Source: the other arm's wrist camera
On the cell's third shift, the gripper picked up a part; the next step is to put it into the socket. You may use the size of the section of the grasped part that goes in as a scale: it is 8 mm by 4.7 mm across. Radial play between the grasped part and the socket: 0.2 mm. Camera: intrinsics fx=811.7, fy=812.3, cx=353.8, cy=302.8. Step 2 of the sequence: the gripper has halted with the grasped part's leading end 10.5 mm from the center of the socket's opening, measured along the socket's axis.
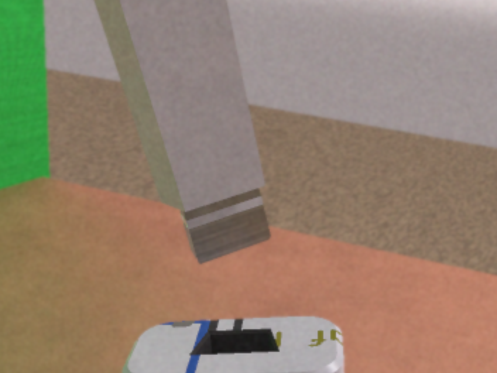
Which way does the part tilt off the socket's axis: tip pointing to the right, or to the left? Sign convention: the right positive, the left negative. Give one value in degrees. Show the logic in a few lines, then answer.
Tip at (227, 247)
20 mm back along its center line: (172, 45)
If it were straight, that would be at (208, 41)
The difference has a component of 36.7 px to the left
At about 11.05 px/mm, that's 36.7 / 11.05 = 3.3 mm
Its rear end leans asin(3.3 / 20) = 9° that way, so its tip points to the right
Answer: 9
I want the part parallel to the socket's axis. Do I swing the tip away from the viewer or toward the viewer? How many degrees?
Away, 3 degrees
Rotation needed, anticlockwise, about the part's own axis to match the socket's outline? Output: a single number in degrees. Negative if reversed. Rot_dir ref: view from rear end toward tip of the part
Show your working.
Across its tip, its midline runs from (191, 260) to (261, 235)
Matched to the socket, that would run from (189, 255) to (264, 240)
So it's rolled about 29° anticlockwise
Answer: -29
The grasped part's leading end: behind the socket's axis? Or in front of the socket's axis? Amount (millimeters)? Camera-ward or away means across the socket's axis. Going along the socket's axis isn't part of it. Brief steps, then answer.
Tip at (227, 247), socket at (236, 341)
Gap along the axis ≈ 10.5 mm
Pushed straight in, it lands at (235, 341)
Its miss has a component of 0.1 px toward the viewer
Scale that way ≈ 4.02 px/mm
Offset = 0.1 / 4.02 = 0.0 mm
Answer: 0.0 mm
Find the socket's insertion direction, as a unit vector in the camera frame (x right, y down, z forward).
[0.03, 0.92, 0.39]
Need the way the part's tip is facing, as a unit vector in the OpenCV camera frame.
[0.20, 0.91, 0.36]
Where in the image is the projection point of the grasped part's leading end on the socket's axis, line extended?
(228, 247)
